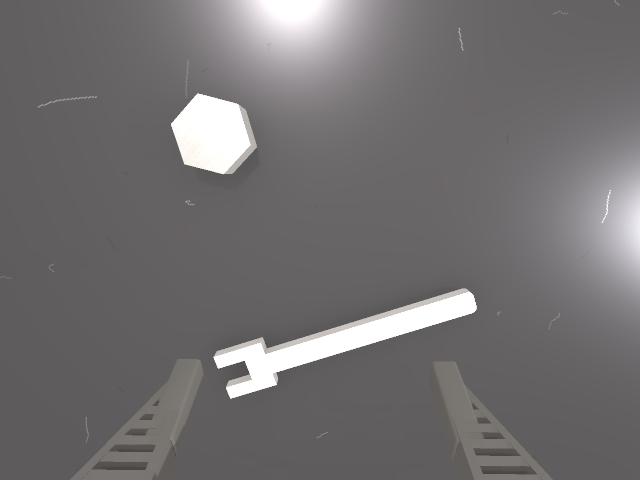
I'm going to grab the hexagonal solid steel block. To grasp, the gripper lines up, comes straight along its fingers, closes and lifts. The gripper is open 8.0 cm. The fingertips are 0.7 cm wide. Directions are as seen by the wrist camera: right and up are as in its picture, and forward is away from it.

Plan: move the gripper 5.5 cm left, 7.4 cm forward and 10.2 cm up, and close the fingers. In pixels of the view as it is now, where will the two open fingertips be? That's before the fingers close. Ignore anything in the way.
[143, 135] and [290, 136]

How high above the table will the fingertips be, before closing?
1.4 cm

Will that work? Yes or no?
Yes

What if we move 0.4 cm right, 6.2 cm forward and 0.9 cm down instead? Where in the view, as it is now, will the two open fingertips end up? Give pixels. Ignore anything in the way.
[247, 346] and [403, 347]
